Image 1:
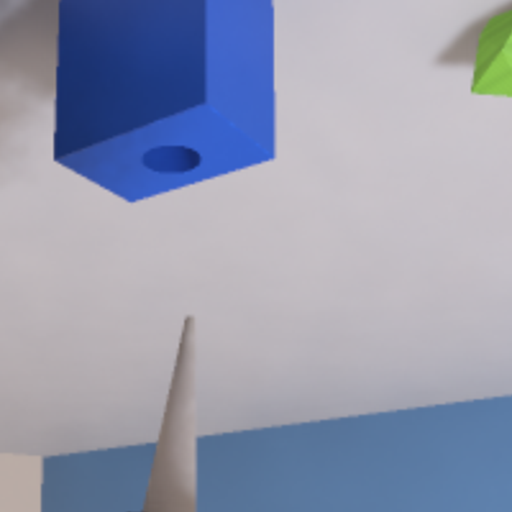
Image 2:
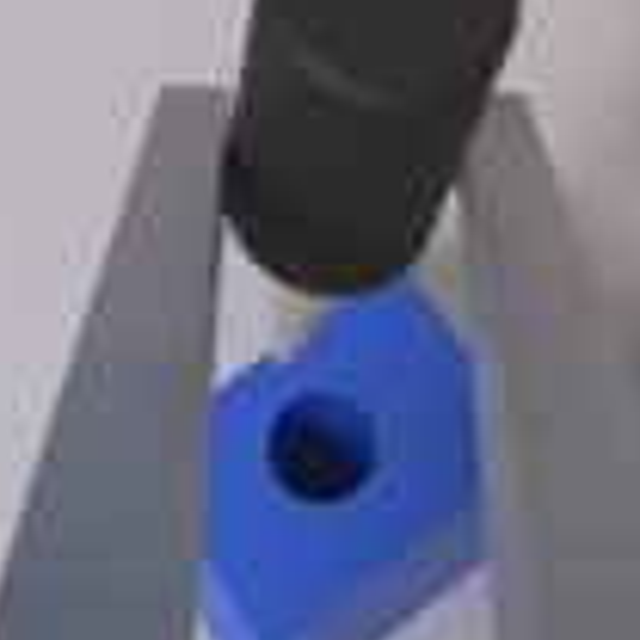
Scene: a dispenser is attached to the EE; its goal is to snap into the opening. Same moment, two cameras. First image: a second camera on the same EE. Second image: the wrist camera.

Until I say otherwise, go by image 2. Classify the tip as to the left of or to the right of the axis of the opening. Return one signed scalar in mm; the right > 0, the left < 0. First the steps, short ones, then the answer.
Tip at [283, 353], opening at [321, 446]
Gap along the axis ≈ 37.5 mm
Pushed straight in, it lands at [285, 455]
Its miss has a component of 36.7 px to the left
Scale that way ≈ 8.06 px/mm
Offset = 36.7 / 8.06 = 4.6 mm
=> -4.6
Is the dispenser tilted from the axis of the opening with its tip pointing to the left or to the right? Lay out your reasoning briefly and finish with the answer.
Tip at [283, 353]
50 mm back along its center line: [337, 166]
If it were straight, that would be at [279, 159]
The difference has a component of 58.2 px to the right
At about 11.48 px/mm, that's 58.2 / 11.48 = 5.1 mm
Its tail end leans asin(5.1 / 50) = 6° that way, so its tip points to the left
=> Left
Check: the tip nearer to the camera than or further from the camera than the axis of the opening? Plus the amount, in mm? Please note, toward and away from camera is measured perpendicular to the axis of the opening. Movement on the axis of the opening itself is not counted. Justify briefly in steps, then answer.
Image 2: tip at [283, 353], opening at [321, 446]
Image 1: tip at [190, 317], opening at [171, 159]
Let g be the gap along the axis, d the offset away from image 2's camera, and s the offset to the right in image 2
s ≈ -4.6 mm
In image 2 it looks 9.3 mm out along the axis: 0.28 g + 0.96 d + 0.03 s = 9.3
In image 1 it looks 33.0 mm out along the axis: 0.89 g + 0.45 d - 0.01 s = 33.0
Solving: g = 37.6 mm, d = -1.1 mm
=> 1.1 mm nearer
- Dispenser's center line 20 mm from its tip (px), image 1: [180, 406]
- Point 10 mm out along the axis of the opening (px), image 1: [171, 201]
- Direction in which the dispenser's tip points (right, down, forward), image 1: [0.12, -0.98, 0.19]
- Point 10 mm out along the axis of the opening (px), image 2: [322, 421]
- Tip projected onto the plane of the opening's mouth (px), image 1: [191, 157]
